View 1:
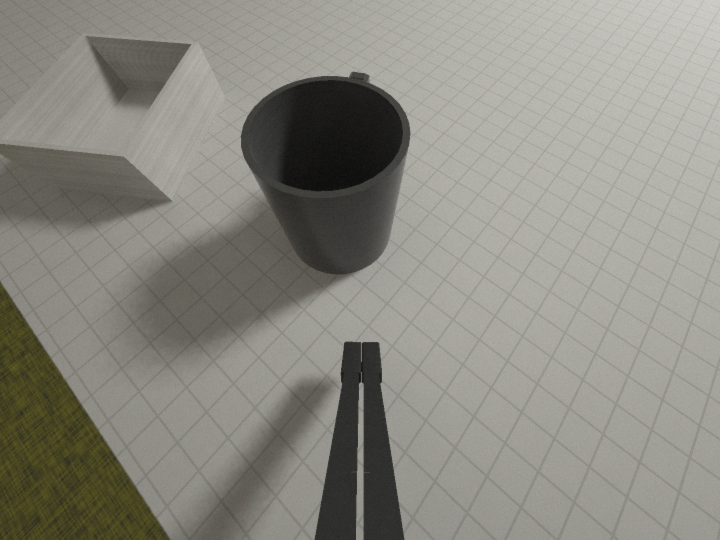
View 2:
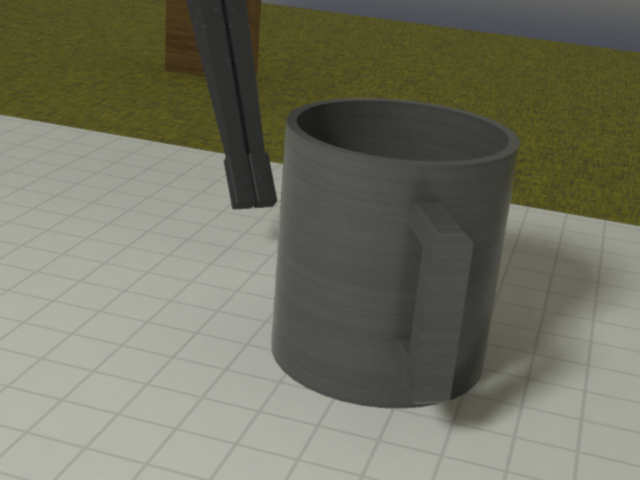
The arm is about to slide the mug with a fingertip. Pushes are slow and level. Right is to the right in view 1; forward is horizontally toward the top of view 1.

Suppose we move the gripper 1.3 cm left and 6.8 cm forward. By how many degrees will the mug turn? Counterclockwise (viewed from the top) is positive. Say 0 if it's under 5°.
0

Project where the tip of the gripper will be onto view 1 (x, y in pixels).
[341, 240]
